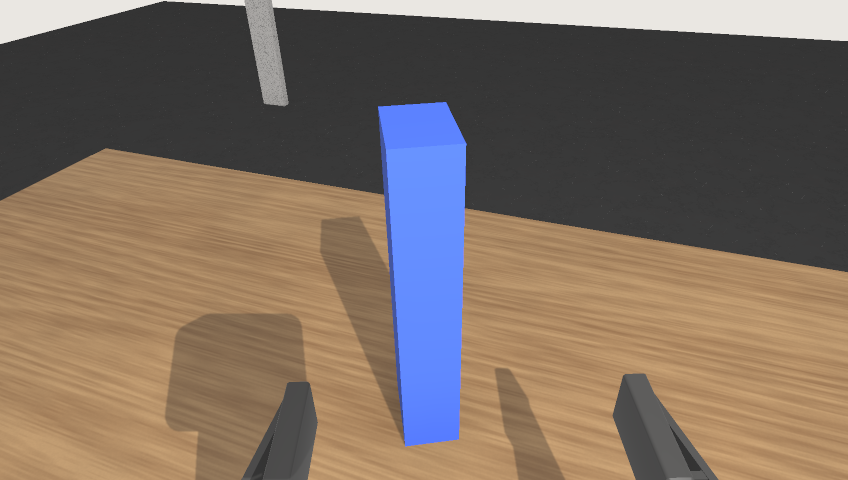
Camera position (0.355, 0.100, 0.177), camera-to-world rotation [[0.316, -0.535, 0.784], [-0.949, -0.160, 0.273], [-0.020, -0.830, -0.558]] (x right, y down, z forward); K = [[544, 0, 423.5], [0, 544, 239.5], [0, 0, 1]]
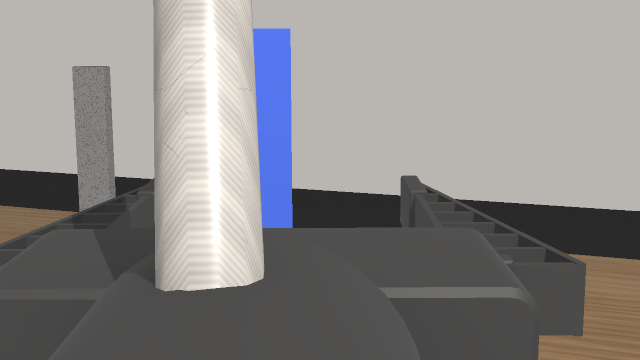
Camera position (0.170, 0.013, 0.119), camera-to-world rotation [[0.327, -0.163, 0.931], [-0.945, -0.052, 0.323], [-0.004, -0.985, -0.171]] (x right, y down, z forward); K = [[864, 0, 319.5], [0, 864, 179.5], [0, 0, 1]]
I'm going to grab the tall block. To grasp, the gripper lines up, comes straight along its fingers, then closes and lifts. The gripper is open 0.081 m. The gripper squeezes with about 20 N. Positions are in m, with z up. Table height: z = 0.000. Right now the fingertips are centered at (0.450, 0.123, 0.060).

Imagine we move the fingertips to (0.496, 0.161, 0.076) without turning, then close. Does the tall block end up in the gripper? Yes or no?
Yes

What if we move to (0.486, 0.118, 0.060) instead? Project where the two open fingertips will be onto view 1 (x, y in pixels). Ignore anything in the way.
(382, 319) and (637, 313)

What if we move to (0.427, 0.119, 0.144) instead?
(185, 146) and (740, 132)
